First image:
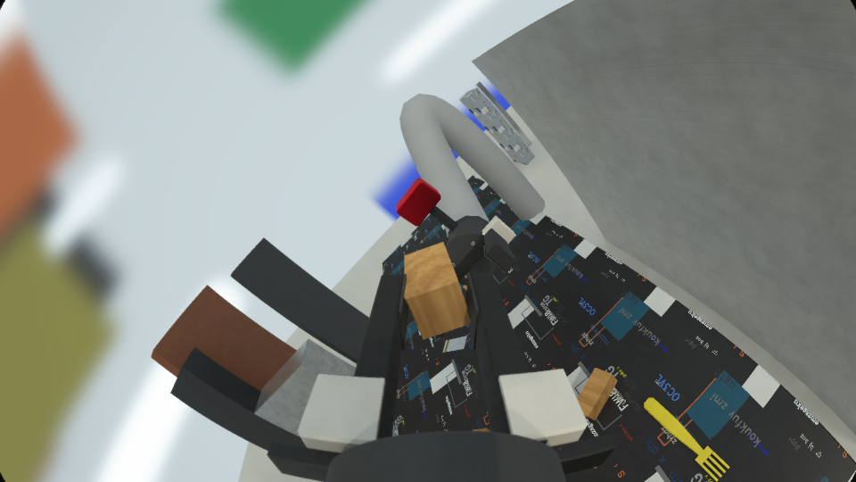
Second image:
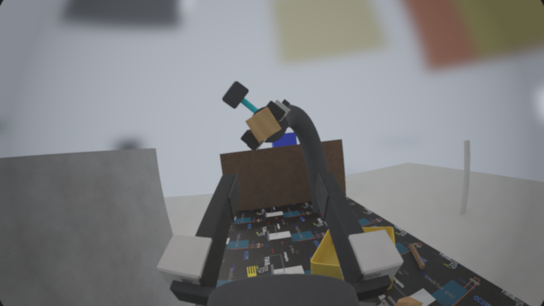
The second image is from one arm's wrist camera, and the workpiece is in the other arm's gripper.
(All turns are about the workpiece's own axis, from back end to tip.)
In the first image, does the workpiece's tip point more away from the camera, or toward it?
away

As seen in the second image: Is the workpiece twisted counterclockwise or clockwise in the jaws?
clockwise

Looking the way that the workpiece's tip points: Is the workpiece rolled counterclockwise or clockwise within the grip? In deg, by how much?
counterclockwise, 18 degrees

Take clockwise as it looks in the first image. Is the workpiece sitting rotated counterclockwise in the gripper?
yes
